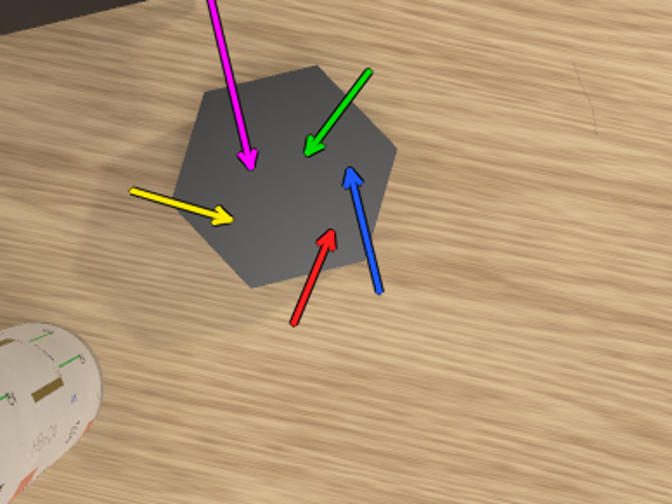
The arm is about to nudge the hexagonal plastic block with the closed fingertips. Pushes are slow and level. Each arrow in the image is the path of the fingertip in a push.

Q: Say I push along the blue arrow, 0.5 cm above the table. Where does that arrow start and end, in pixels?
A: From (379, 291) to (349, 170)

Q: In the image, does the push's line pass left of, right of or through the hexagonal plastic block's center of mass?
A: Right of it

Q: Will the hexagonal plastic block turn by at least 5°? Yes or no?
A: Yes
